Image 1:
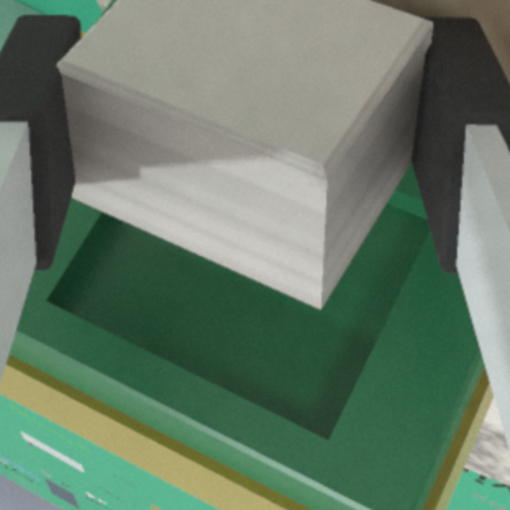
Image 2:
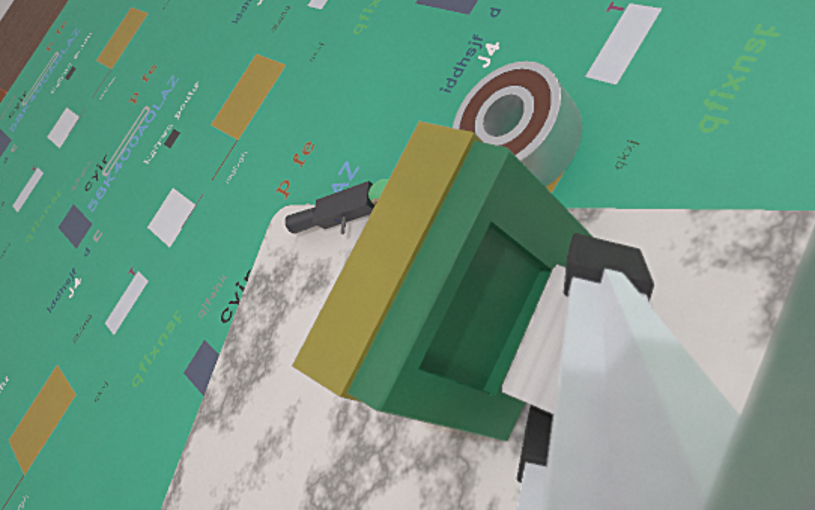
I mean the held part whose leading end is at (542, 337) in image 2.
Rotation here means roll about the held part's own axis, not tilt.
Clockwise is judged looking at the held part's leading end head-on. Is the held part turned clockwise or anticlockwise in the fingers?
anticlockwise
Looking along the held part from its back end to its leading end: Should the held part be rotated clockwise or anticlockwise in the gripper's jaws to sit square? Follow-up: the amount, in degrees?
anticlockwise, 29°
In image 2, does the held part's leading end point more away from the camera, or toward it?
away
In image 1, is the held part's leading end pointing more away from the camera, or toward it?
away
